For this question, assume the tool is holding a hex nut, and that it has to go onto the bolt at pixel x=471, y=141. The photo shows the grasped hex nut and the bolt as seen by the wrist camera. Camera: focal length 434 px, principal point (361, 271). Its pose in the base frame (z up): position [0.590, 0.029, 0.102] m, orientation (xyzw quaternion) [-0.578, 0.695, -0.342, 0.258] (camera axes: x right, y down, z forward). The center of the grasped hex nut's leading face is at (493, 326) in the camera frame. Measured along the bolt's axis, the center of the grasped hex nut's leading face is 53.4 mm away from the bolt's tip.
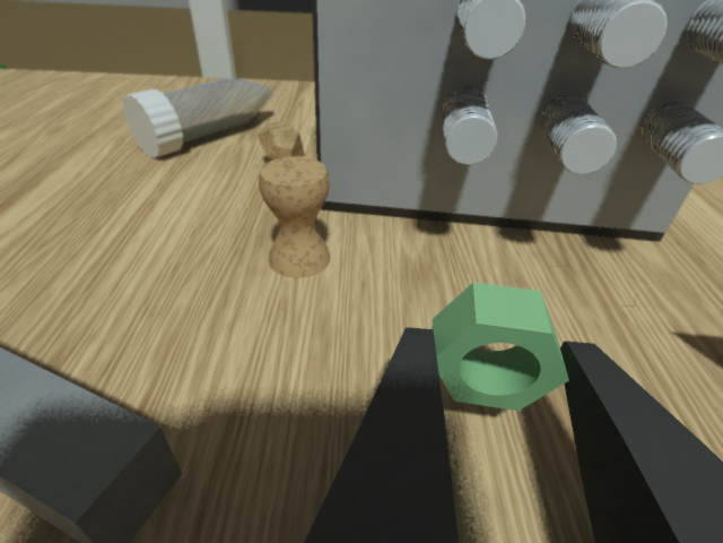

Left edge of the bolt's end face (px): (447, 147)
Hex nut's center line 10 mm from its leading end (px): (497, 357)
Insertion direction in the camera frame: [0.12, -0.63, 0.77]
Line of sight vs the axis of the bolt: 23 deg
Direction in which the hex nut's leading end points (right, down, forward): [0.15, -0.60, 0.79]
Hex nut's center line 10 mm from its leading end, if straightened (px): (498, 358)
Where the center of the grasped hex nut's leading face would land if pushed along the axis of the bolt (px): (474, 211)
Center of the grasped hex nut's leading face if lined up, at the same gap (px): (491, 243)
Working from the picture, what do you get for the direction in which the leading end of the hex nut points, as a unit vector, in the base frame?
[0.94, -0.35, -0.03]
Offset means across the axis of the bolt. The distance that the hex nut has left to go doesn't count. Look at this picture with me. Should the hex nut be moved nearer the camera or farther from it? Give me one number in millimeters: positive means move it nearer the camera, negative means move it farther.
+24.5 mm
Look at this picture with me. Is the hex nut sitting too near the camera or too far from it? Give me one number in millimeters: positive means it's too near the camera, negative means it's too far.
-24.5 mm
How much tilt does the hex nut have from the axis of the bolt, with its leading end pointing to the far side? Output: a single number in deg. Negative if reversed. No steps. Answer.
2
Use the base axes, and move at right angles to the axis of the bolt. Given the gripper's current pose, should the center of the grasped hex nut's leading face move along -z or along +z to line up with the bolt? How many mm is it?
+z, 24.0 mm
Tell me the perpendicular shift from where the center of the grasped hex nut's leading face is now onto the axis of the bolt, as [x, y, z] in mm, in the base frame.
[1.8, 5.6, 24.0]
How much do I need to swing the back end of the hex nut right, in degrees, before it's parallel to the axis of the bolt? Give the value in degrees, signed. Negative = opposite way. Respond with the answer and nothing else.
2
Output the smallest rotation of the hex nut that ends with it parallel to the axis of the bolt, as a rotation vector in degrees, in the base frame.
[-1, -2, 2]
